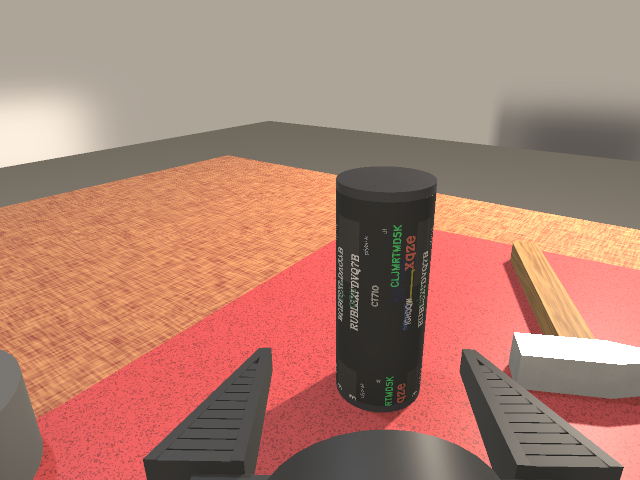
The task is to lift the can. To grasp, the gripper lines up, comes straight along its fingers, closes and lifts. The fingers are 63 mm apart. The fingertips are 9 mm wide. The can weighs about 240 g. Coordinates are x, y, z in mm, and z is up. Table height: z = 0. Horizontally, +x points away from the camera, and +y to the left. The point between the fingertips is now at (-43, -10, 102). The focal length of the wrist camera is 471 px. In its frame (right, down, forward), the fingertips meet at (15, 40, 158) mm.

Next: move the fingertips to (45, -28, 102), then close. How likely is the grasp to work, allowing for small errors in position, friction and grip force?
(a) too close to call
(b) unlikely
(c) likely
b
